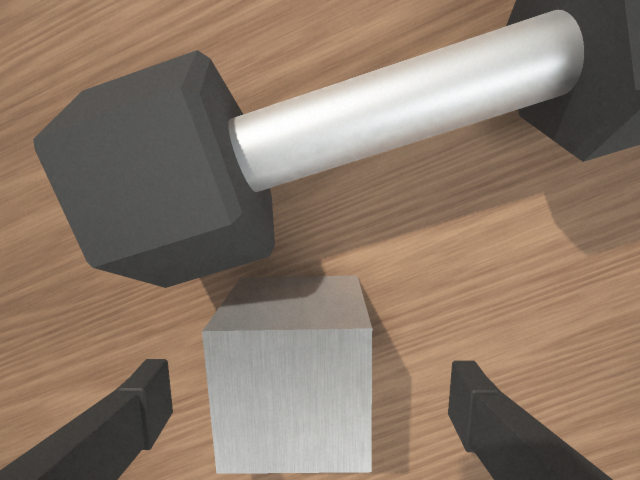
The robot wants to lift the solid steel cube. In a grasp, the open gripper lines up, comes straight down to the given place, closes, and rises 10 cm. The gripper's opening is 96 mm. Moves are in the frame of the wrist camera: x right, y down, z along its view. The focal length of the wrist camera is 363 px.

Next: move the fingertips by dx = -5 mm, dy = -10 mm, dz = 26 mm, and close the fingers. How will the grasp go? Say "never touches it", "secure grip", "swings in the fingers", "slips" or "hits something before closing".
secure grip
